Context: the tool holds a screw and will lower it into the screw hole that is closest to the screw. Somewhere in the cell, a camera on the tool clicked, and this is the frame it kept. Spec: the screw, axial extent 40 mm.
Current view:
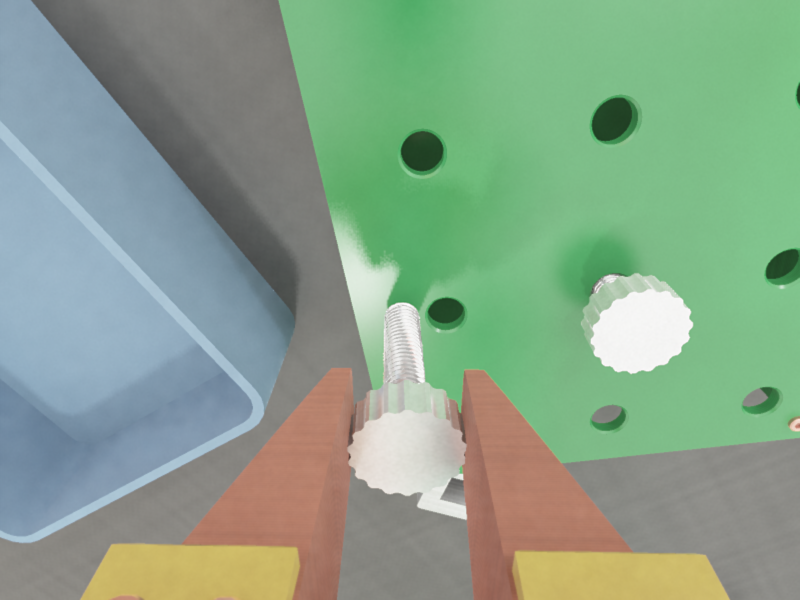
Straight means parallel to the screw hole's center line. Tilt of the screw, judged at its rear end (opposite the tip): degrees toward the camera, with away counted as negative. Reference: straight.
-3°
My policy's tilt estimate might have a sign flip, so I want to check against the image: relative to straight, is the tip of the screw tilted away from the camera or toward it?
The tip is tilted toward the camera.
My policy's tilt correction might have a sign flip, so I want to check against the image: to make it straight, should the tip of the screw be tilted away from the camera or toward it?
The tip should be tilted away from the camera.
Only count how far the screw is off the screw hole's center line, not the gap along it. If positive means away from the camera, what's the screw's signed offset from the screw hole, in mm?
-1.8 mm
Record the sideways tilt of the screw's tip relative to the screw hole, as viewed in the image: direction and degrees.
Left, 2°
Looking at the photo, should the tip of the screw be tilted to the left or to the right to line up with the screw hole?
To the right.
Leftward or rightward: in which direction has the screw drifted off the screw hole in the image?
Leftward
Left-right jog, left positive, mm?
-10.1 mm
